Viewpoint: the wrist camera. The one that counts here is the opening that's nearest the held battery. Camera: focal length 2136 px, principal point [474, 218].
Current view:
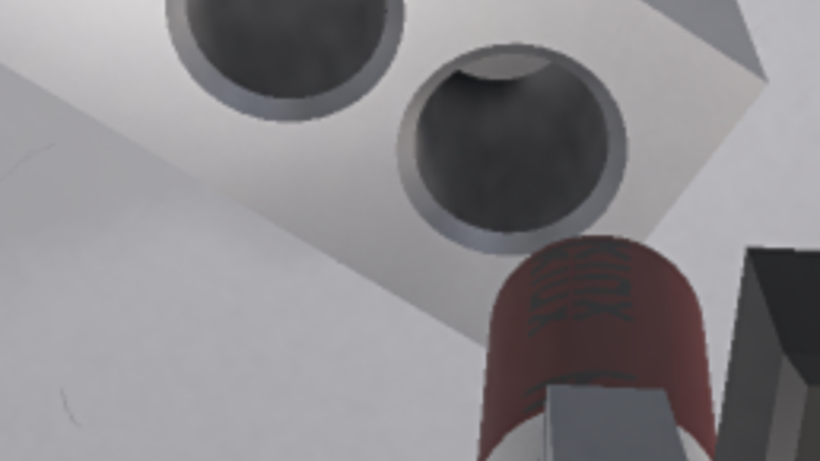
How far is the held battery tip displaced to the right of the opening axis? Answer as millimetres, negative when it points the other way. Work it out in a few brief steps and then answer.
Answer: Tip at [596, 330], opening at [512, 152]
Gap along the axis ≈ 37.2 mm
Pushed straight in, it lands at [571, 156]
Its miss has a component of 58.8 px to the right
Scale that way ≈ 9.9 px/mm
Offset = 58.8 / 9.9 = 5.9 mm
So: 5.9
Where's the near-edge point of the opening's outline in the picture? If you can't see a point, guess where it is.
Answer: [501, 61]
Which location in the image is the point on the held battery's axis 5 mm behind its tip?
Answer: [596, 357]
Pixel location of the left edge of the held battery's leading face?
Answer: [490, 339]
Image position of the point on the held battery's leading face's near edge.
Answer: [586, 233]
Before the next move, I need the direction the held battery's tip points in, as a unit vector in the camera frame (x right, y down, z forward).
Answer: [0.05, -0.40, 0.91]
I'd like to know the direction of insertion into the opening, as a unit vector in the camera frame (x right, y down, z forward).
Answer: [-0.02, -0.43, 0.90]
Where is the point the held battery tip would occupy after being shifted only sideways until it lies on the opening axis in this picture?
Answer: [525, 326]
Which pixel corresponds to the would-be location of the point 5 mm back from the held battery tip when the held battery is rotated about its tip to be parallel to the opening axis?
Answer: [600, 358]
